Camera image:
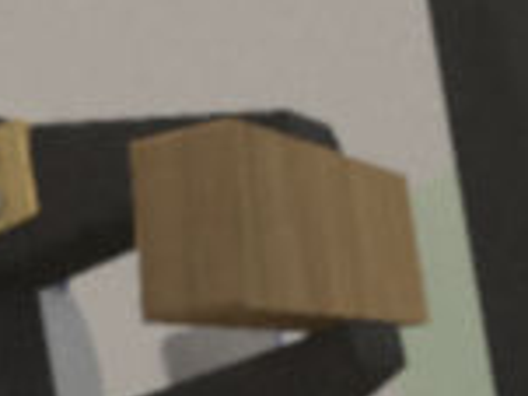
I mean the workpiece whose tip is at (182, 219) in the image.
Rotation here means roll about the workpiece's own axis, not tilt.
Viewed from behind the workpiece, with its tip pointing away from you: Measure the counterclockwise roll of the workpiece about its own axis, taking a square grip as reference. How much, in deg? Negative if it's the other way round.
11
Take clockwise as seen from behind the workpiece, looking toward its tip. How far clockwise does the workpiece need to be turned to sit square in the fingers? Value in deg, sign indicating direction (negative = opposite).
11
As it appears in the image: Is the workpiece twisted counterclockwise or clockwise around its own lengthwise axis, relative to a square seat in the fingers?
clockwise
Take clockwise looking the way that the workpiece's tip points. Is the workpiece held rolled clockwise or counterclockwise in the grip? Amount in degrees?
counterclockwise, 11°
